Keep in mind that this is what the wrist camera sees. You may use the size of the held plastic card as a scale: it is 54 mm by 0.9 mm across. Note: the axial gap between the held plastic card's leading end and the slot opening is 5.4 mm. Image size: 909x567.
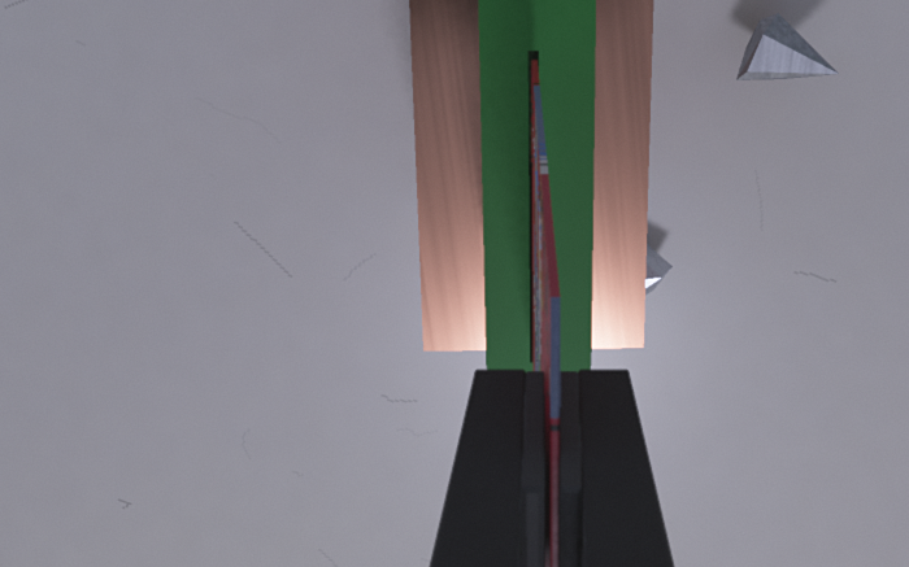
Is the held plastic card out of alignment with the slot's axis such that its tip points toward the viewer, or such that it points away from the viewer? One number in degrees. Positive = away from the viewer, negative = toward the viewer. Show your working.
If it were straight, the held plastic card would be seen about 22° from end-on
It's seen about 22° from end-on
Its tail end leans 22 - 22 = 0°
Answer: 0
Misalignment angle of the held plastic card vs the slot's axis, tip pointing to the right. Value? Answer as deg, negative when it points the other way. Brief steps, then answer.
Tip at [535, 224]
50 mm back along its center line: [544, 373]
If it were straight, that would be at [544, 374]
The difference has a component of 0.4 px to the left
At about 8.09 px/mm, that's 0.4 / 8.09 = 0.0 mm
Its tail end leans asin(0.0 / 50) = 0° that way
Answer: 0
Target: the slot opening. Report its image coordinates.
[534, 214]
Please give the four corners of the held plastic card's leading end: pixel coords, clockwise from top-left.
[531, 68], [537, 68], [538, 367], [533, 367]
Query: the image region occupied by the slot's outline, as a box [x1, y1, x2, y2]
[528, 54, 540, 359]
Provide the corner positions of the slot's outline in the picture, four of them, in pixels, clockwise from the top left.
[528, 54], [539, 54], [540, 359], [530, 359]
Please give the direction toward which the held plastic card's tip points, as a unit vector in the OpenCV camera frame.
[-0.03, -0.36, 0.93]
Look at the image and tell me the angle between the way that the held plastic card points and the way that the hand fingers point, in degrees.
2°
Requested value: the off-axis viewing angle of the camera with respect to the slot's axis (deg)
21°
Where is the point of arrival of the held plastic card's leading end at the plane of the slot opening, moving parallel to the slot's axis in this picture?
[534, 212]
